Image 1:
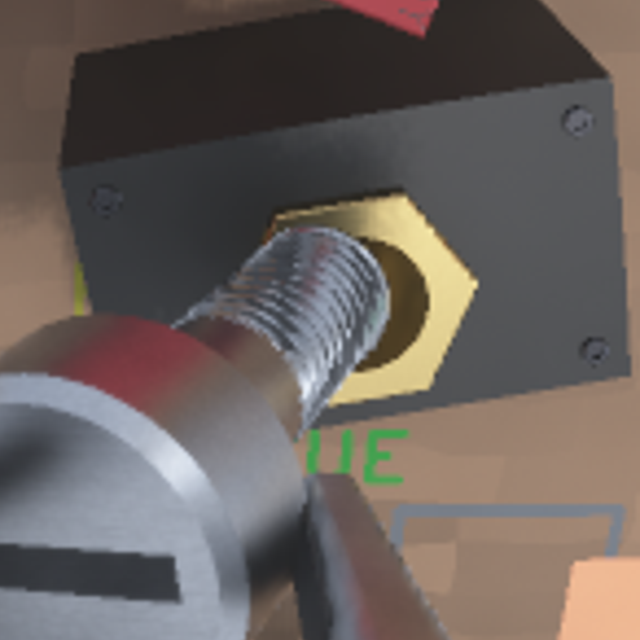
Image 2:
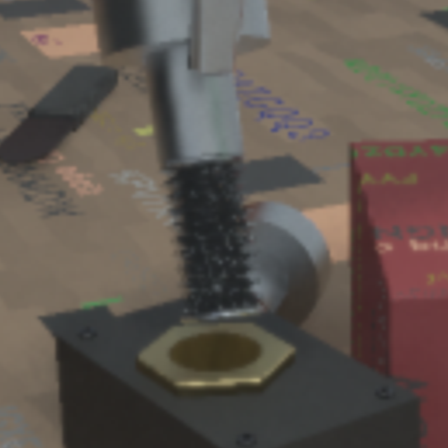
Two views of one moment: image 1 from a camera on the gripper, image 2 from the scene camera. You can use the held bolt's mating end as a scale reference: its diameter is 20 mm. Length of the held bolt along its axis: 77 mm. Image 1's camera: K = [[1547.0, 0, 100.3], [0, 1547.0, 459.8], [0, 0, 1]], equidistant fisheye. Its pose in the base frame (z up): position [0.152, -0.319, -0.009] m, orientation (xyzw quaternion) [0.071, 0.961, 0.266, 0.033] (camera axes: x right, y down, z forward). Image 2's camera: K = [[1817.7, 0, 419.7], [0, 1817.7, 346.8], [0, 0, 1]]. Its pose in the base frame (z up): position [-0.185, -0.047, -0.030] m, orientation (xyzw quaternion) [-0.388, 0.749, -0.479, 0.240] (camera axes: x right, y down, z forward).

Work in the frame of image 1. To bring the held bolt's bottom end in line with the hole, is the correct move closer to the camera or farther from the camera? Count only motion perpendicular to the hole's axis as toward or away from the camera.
Farther
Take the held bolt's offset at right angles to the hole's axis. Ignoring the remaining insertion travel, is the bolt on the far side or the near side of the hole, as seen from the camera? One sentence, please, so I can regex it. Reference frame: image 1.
It is on the near side.
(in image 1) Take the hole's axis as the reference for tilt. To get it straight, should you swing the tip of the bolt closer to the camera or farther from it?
closer
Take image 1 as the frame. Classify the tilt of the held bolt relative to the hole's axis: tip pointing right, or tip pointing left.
Right
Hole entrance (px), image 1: (355, 306)
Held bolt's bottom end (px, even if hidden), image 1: (322, 292)
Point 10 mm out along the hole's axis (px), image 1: (364, 338)
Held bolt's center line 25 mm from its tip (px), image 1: (255, 361)
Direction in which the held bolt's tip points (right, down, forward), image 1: [0.44, -0.42, 0.79]
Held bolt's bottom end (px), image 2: (224, 318)
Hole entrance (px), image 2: (215, 351)
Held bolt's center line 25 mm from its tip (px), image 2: (208, 207)
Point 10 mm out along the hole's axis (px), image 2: (214, 310)
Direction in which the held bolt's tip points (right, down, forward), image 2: [0.14, 0.99, 0.03]
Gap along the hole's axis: 5.0 mm
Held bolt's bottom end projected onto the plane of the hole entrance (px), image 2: (224, 338)
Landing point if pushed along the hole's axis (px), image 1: (319, 277)
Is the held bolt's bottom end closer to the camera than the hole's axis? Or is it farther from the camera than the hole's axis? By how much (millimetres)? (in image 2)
6.5 mm farther
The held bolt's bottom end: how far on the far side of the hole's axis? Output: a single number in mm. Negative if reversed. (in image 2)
6.5
